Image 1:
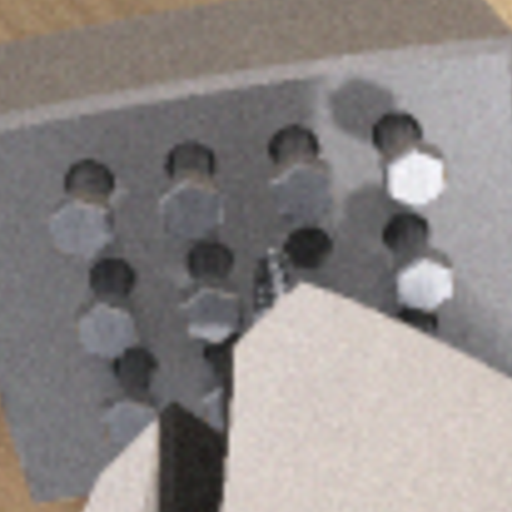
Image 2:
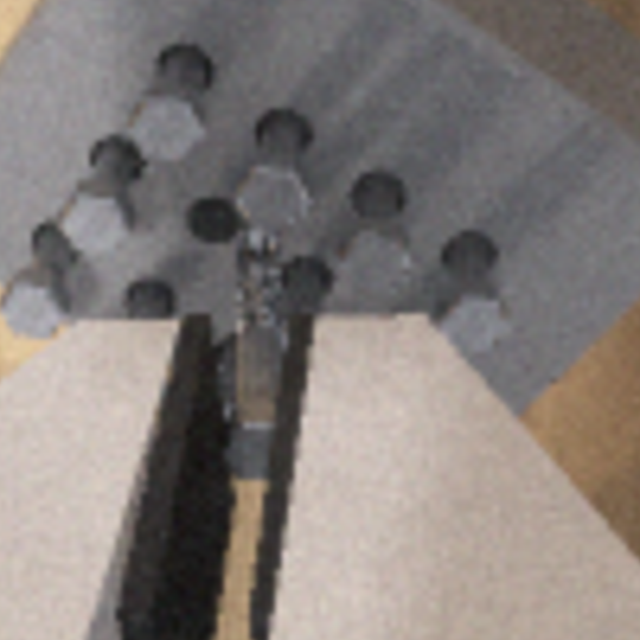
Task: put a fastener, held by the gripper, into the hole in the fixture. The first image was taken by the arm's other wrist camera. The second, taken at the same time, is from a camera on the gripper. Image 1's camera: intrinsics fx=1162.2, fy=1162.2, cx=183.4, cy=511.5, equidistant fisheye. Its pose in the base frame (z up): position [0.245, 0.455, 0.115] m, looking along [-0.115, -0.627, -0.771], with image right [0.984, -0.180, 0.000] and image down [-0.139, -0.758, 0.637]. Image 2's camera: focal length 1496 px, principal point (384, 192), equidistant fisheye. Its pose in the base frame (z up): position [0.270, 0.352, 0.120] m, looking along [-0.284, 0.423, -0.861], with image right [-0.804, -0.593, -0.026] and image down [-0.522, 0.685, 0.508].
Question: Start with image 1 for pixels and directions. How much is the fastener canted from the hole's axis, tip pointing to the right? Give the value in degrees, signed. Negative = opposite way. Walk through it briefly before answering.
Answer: Tip at (271, 265)
10 mm back along its center line: (270, 330)
If it were straight, that would be at (279, 322)
The difference has a component of 10.3 px to the left
At about 12.52 px/mm, that's 10.3 / 12.52 = 0.8 mm
Its back end leans asin(0.8 / 10) = 5° that way, so its tip points to the right
Final answer: 5
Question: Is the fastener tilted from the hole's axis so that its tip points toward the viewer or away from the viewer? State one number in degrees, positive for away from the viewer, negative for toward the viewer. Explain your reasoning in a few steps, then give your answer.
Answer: If it were straight, the fastener would be seen about 28° from end-on
It's seen about 32° from end-on
Its back end leans 32 - 28 = 4° away from the viewer, so its tip points toward the viewer
Final answer: -4
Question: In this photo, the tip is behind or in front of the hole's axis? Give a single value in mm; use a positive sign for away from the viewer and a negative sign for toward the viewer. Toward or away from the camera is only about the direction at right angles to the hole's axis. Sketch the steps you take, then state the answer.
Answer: Image 1: tip at (271, 265), hole at (308, 247)
Image 2: tip at (257, 236), hole at (213, 220)
Let g be the gap along the axis, d the offset away from image 1's camera, and s the offset to the right in image 1
s ≈ -3.4 mm
In image 1 it looks 0.8 mm out along the axis: 0.46 g + 0.89 d + 0.03 s = 0.8
In image 2 it looks 0.4 mm out along the axis: 0.54 g - 0.79 d - 0.3 s = 0.4
Solving: g = 0.2 mm, d = 0.9 mm
Final answer: 0.9
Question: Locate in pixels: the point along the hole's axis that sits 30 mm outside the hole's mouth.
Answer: (349, 455)
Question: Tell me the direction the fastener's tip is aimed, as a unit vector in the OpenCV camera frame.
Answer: [0.07, -0.69, 0.72]
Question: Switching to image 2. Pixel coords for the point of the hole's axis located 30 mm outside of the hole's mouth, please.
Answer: (153, 484)
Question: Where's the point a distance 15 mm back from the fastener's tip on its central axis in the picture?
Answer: (259, 354)
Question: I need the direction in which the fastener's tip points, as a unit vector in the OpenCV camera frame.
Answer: [-0.08, -0.50, 0.86]
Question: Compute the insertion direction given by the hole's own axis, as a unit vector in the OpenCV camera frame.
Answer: [0.03, -0.51, 0.86]
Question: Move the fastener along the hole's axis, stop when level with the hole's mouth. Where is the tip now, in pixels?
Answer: (257, 234)
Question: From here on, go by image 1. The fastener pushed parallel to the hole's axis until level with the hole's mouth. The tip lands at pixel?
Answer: (271, 263)
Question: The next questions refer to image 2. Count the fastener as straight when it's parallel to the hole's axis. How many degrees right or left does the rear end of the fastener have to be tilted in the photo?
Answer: 6° left.
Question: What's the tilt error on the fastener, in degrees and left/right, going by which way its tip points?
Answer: 6° left
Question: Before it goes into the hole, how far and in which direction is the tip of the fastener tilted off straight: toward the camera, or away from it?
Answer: 2° away from the camera
